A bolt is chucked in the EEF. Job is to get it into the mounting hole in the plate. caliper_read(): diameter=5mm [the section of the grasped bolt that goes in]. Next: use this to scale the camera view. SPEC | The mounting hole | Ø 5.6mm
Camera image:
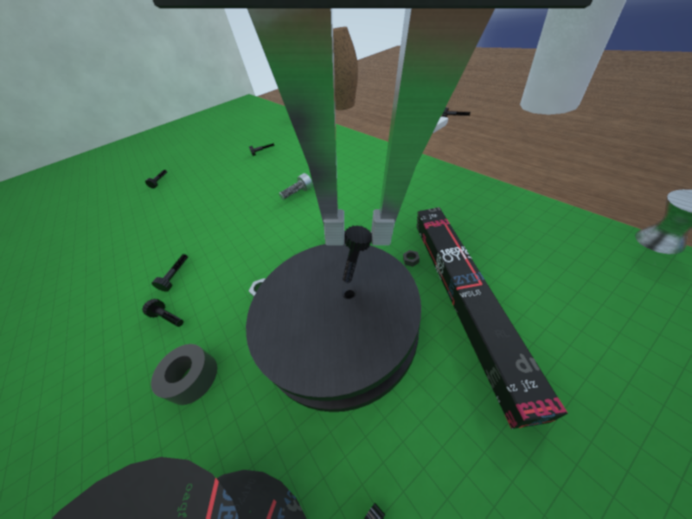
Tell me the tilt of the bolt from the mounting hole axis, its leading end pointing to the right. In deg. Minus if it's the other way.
-18
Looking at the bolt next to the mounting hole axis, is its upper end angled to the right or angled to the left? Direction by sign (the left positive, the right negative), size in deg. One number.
-18
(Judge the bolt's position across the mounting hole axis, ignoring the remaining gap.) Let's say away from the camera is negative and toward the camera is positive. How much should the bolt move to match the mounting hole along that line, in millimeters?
+4 mm
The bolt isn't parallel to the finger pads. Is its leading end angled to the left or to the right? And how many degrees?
9° left
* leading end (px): x=347, y=279
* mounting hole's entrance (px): x=349, y=292
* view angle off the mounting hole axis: 36°
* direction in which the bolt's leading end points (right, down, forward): [-0.16, 0.69, 0.71]
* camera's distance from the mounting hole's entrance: 13.5 cm
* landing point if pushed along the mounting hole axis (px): x=348, y=286
